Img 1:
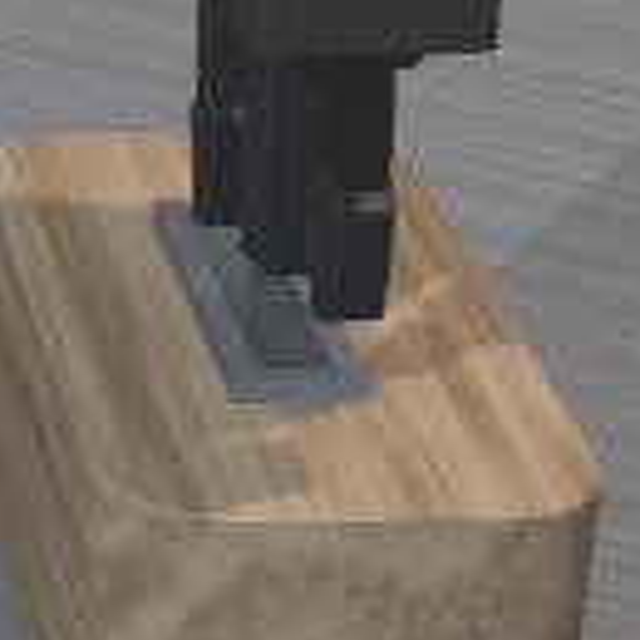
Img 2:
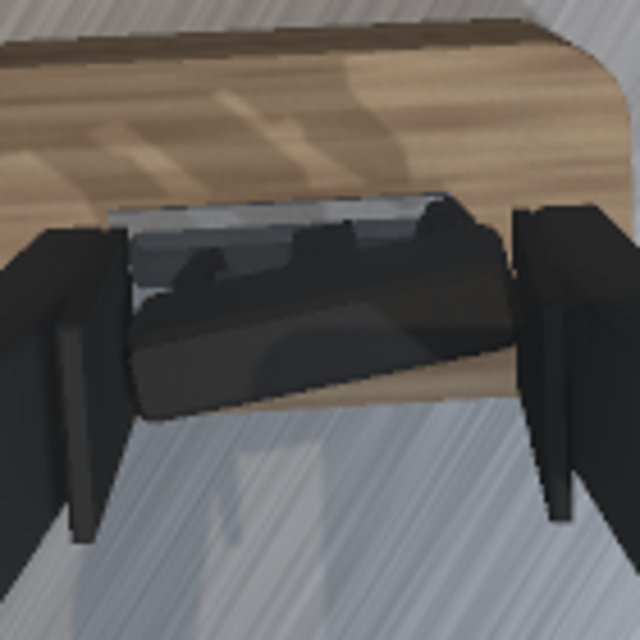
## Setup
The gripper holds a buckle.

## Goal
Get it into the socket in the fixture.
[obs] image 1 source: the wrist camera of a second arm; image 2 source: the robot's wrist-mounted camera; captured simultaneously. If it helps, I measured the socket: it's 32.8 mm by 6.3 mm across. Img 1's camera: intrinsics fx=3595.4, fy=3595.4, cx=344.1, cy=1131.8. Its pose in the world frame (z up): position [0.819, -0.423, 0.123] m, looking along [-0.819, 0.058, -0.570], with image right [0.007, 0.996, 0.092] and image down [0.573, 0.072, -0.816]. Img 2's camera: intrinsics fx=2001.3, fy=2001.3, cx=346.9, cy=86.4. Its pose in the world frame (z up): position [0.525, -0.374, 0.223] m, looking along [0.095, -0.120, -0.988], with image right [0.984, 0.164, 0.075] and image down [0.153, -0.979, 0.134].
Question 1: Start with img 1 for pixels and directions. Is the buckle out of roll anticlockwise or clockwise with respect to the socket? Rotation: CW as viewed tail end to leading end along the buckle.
anticlockwise
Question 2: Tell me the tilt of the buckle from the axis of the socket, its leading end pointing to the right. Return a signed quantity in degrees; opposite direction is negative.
3
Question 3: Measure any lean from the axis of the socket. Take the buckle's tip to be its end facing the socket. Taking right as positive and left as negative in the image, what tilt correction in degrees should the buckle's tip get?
-3°
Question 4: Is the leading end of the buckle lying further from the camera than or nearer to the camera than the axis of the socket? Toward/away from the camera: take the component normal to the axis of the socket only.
nearer
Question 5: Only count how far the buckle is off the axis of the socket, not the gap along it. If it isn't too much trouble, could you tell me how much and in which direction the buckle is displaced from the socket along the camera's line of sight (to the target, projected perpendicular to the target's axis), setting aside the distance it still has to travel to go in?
4.2 mm toward the camera
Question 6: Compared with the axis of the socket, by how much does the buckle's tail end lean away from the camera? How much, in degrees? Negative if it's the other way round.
4
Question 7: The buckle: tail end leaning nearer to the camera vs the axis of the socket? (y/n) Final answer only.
no
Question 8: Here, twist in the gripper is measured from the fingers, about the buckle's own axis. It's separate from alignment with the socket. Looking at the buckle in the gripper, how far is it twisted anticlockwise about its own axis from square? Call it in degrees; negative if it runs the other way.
10
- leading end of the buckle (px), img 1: (285, 265)
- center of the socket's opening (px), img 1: (257, 286)
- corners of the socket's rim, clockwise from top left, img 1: (183, 210), (256, 211), (336, 369), (257, 368)
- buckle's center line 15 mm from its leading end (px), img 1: (292, 75)
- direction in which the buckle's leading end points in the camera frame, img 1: [-0.04, 0.86, 0.51]
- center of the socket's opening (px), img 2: (283, 252)
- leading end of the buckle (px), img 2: (328, 247)
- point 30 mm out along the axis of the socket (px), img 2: (298, 322)
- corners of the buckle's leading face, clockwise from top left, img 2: (191, 251), (454, 195), (465, 243), (202, 299)
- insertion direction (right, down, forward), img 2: [-0.08, -0.13, 0.99]
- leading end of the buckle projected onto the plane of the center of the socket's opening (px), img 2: (325, 240)
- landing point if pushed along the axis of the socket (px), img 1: (281, 308)
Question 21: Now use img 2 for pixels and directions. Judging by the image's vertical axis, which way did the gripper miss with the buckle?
Up
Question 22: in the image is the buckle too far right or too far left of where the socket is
too far right
